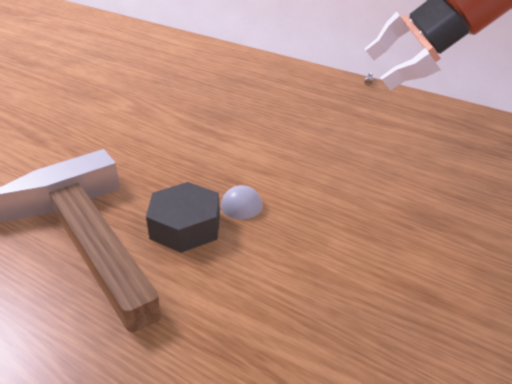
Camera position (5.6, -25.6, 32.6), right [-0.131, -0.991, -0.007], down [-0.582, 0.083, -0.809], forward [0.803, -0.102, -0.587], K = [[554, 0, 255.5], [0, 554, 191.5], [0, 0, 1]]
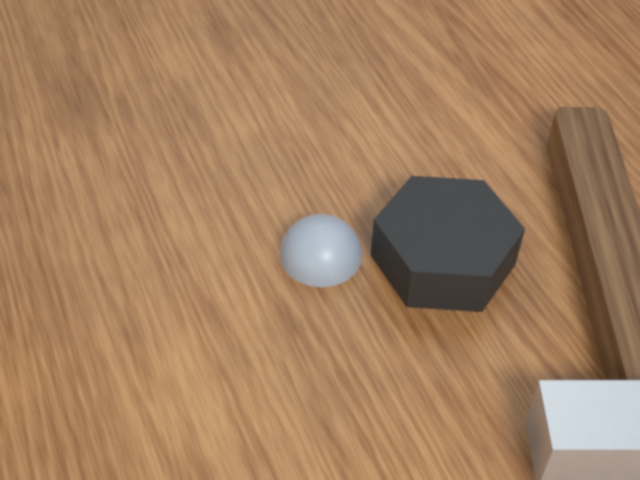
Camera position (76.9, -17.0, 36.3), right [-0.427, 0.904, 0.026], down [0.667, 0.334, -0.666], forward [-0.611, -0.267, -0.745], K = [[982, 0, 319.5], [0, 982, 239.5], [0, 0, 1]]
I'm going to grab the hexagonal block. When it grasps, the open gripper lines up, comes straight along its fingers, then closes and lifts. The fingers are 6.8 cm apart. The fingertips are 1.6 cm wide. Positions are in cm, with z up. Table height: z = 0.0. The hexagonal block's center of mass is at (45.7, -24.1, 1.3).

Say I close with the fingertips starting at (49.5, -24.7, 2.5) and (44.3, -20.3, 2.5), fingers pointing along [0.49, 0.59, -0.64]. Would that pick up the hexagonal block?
Yes
